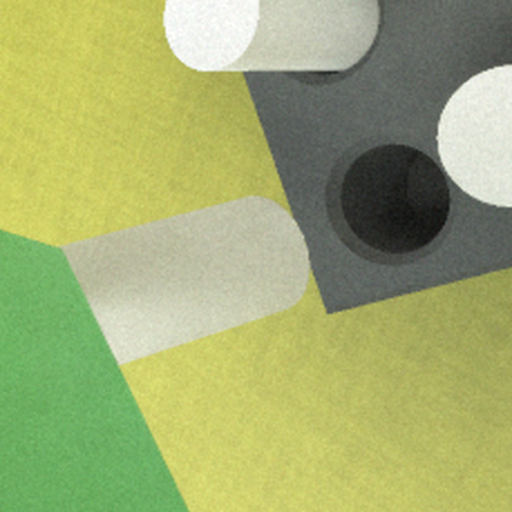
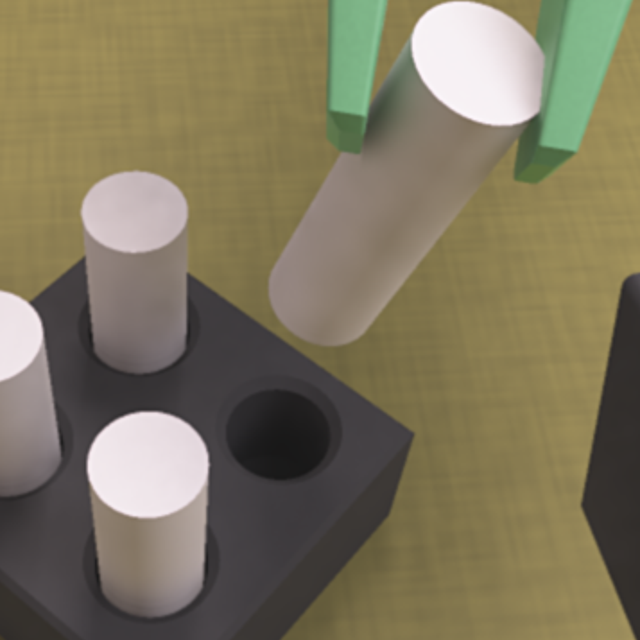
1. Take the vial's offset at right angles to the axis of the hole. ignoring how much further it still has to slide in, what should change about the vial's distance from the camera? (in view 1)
make it closer
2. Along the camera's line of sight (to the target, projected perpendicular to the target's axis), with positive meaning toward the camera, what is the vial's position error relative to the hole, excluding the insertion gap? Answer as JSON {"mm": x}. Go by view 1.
{"mm": -1.1}
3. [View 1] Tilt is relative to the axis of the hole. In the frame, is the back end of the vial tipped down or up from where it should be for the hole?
down
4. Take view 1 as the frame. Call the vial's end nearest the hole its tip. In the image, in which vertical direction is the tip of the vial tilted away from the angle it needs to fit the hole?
Up
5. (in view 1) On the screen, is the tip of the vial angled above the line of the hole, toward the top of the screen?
Yes
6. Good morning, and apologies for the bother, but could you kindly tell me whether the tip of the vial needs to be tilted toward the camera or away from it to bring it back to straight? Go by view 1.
Away
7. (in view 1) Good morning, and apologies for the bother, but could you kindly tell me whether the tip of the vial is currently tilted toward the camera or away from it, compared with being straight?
Toward
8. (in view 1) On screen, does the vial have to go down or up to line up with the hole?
Up
